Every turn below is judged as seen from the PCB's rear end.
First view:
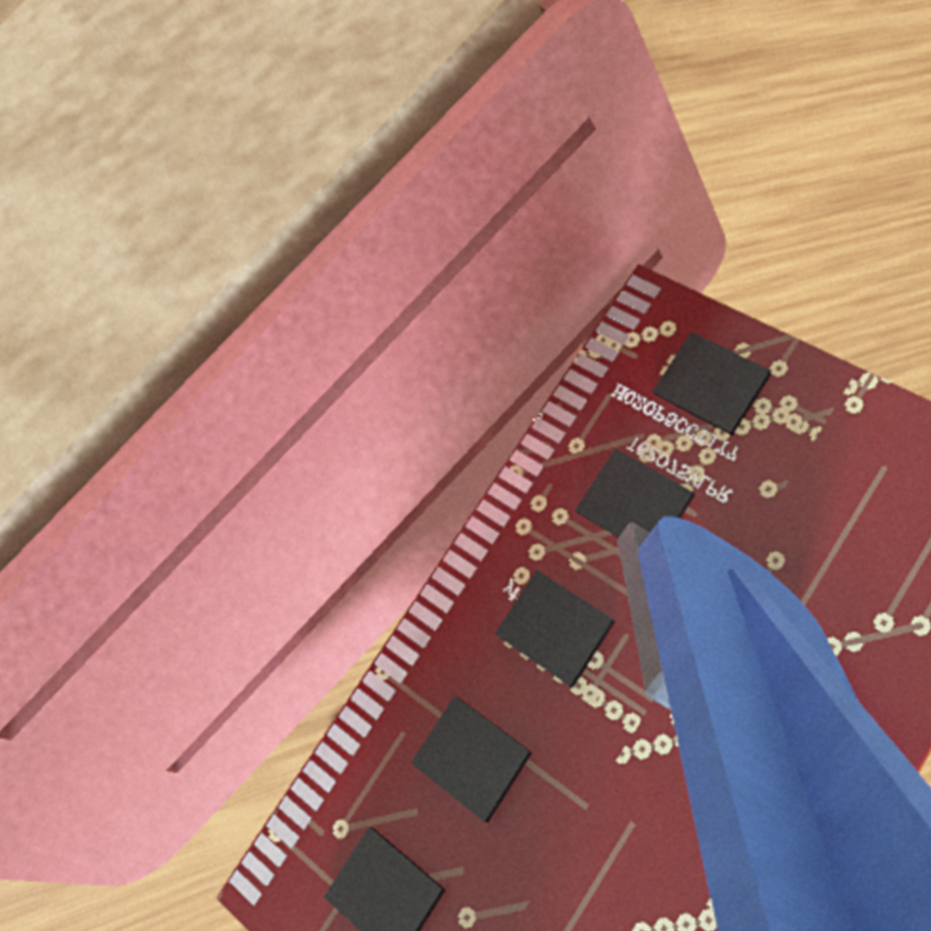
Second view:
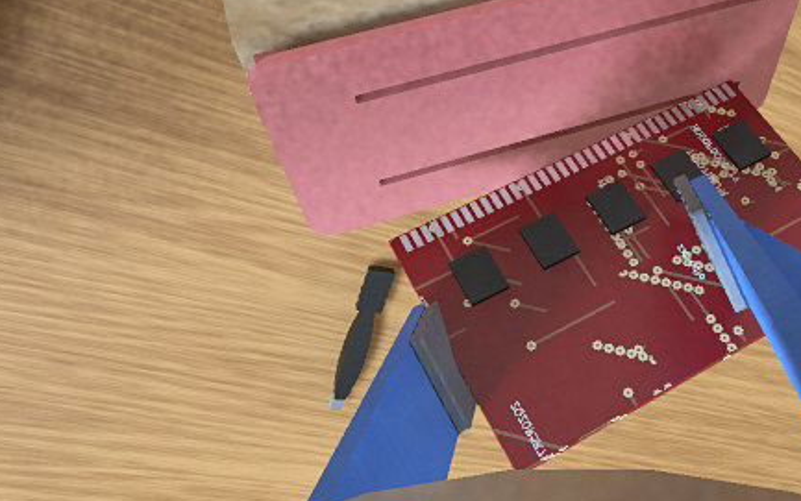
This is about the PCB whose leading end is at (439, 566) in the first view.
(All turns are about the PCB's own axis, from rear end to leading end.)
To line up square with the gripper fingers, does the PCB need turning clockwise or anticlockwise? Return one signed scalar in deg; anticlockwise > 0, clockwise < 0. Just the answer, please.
19
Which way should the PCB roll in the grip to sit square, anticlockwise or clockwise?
anticlockwise
